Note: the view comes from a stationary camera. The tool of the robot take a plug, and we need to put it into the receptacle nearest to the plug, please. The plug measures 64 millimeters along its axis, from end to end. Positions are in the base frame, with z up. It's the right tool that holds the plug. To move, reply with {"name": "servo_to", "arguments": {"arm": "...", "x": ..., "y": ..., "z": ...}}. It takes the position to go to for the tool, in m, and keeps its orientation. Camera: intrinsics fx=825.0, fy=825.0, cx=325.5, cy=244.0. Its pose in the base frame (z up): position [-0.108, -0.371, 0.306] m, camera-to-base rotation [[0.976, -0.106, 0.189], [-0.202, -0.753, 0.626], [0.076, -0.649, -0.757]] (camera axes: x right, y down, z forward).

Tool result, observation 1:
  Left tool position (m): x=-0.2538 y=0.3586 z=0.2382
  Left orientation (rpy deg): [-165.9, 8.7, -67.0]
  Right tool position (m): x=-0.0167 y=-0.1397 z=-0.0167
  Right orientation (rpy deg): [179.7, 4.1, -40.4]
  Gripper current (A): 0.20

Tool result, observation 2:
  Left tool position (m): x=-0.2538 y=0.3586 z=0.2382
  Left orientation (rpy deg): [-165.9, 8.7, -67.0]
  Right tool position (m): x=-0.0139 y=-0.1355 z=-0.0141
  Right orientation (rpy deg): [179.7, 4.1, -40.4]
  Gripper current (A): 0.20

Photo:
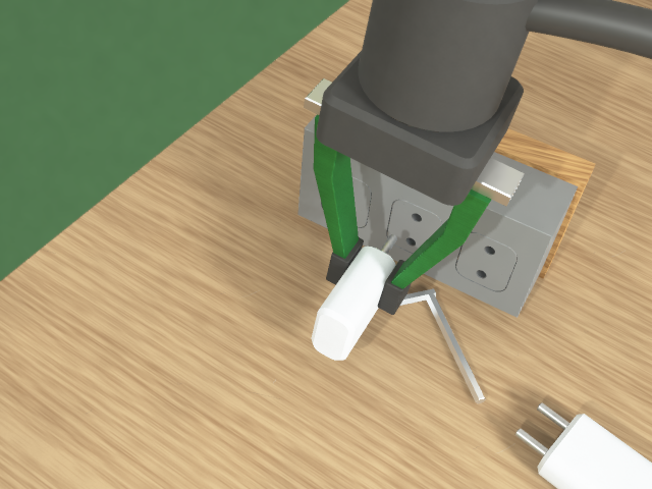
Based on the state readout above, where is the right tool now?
x=-0.0139 y=-0.1355 z=-0.0141
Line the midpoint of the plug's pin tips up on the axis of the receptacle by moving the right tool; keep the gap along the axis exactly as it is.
{"name": "servo_to", "arguments": {"arm": "right", "x": -0.0102, "y": -0.1387, "z": -0.0132}}
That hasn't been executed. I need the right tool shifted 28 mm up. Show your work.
Now at x=-0.0139 y=-0.1355 z=-0.0141
Move by x=0.0000 y=0.0000 z=0.0280
x: -0.0139 + 0.0000 = -0.0139
y: -0.1355 + 0.0000 = -0.1355
z: -0.0141 + 0.0280 = 0.0139
Answer: {"name": "servo_to", "arguments": {"arm": "right", "x": -0.0139, "y": -0.1355, "z": 0.0139}}
